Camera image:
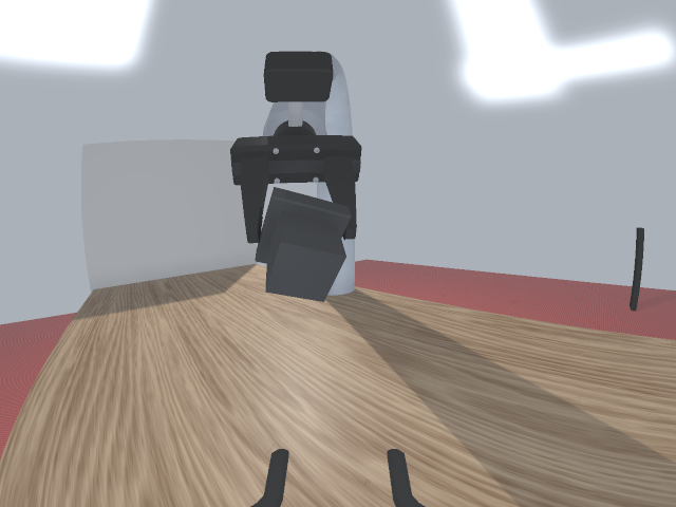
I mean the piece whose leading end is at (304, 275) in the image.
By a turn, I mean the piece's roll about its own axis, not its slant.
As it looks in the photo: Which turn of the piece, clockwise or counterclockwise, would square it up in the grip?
Counterclockwise

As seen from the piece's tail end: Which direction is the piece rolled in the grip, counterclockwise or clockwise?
Counterclockwise
